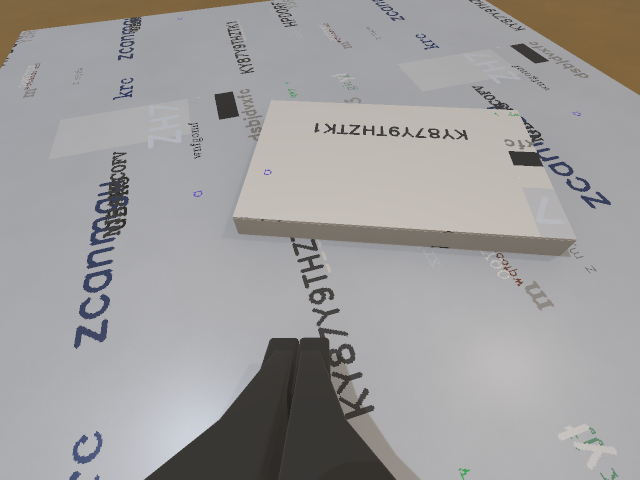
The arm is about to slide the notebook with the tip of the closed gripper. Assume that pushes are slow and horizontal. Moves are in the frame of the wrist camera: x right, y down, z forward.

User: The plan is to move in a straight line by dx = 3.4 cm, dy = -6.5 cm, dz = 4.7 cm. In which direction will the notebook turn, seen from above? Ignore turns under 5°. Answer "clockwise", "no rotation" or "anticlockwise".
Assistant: no rotation

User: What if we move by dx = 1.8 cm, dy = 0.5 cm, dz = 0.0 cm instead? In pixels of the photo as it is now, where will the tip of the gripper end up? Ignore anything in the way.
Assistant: [354, 381]

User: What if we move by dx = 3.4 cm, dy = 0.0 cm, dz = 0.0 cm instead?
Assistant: [403, 365]

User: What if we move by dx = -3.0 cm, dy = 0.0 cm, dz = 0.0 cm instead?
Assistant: [207, 365]
